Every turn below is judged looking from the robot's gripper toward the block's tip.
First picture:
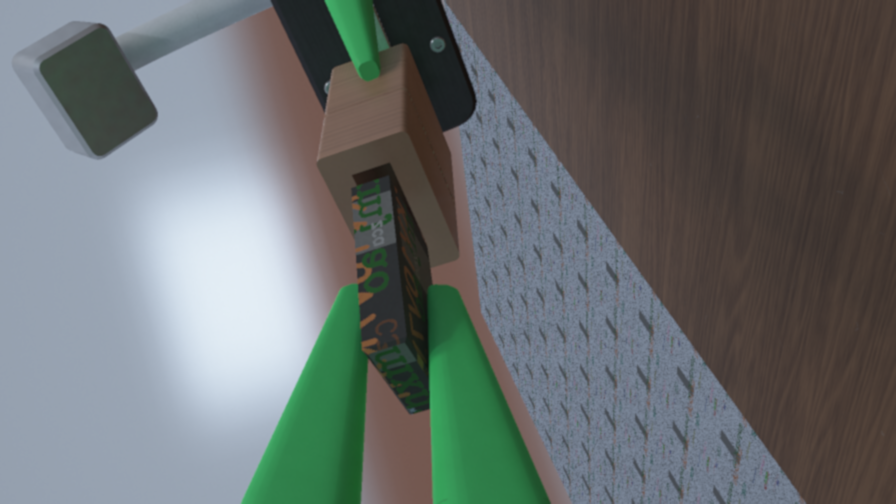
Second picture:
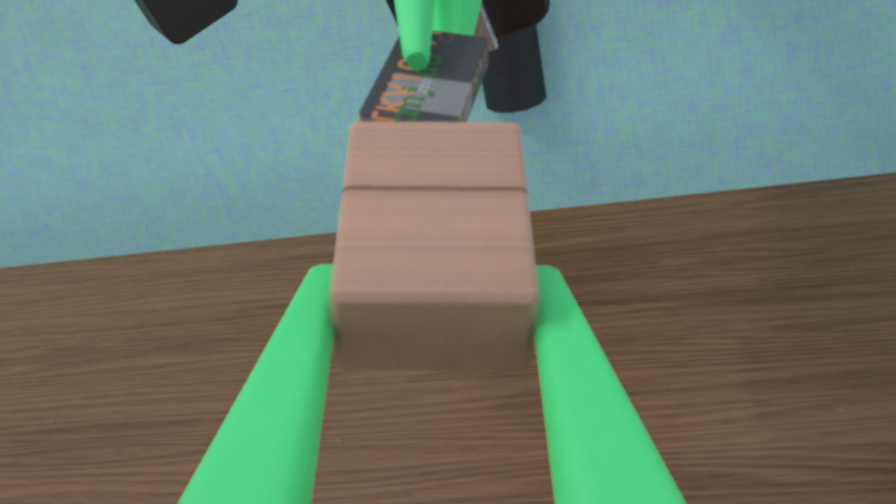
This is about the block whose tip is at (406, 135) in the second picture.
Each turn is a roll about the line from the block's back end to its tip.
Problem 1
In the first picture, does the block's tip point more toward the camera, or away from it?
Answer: Away

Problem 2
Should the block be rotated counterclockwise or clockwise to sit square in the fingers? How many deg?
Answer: Clockwise, 21 degrees

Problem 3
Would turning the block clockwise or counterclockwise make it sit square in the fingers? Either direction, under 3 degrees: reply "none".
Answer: Clockwise
